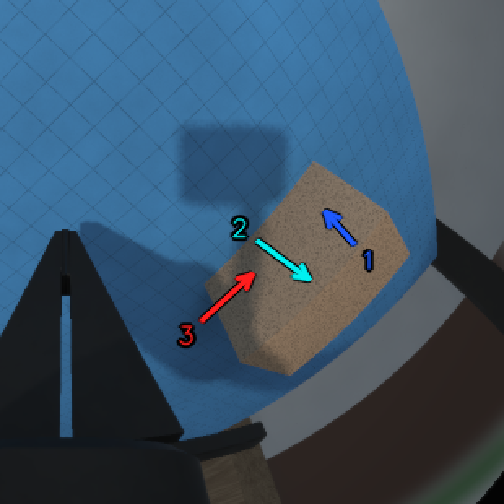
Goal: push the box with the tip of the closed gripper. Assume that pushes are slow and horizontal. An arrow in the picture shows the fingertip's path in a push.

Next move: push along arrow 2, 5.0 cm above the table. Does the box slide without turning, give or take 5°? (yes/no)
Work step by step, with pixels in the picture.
The push goes from (257, 241) to (308, 278).
In the picture, it goes mostly right.
The center of mass is at (308, 274). Projected to the push's height, it's at (318, 286).
The push's line passes through the center of mass.
Pushing right, through the center of mass, slides it with almost no turn.
Answer: yes
